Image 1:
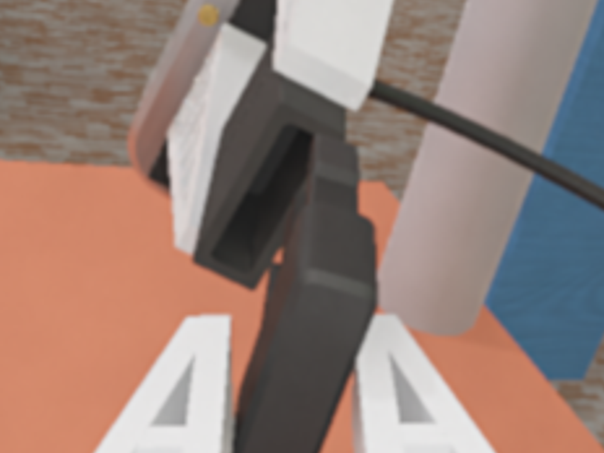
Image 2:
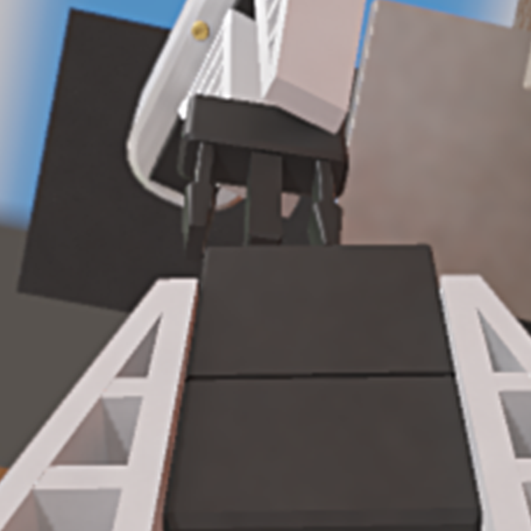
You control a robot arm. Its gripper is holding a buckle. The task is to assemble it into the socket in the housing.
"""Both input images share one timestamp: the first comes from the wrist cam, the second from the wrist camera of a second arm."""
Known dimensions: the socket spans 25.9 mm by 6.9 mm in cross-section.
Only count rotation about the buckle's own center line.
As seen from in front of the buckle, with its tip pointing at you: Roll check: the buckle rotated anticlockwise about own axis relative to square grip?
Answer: yes
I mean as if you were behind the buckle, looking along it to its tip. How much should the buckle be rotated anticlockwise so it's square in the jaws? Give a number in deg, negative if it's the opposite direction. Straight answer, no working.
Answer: 18
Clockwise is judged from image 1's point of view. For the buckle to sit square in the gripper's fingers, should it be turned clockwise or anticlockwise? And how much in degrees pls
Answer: 18° anticlockwise
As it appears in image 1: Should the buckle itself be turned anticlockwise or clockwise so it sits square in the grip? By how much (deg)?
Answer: 18° anticlockwise
